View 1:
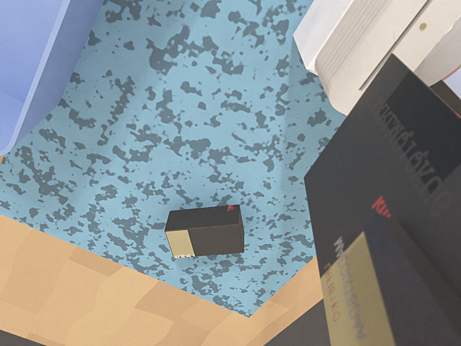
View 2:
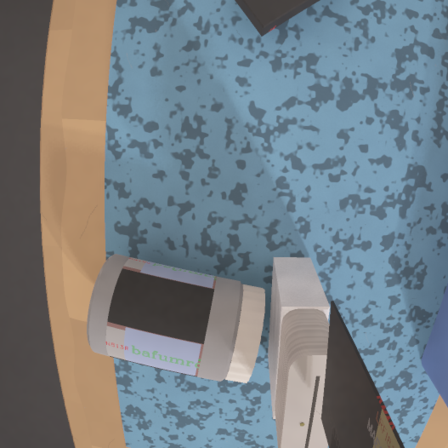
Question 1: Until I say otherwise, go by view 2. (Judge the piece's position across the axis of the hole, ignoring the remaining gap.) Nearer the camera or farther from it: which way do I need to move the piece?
Farther from it.

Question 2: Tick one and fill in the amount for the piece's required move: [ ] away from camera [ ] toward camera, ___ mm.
Away from camera, 36.1 mm

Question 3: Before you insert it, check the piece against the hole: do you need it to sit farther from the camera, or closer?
Farther

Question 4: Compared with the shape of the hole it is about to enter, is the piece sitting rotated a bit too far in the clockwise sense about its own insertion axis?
No

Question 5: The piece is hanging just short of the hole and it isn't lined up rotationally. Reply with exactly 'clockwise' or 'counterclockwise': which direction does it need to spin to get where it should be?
clockwise

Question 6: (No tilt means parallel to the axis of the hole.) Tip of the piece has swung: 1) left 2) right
1

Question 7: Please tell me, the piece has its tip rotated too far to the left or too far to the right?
Too far to the left.

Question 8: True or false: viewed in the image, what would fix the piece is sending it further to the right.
False
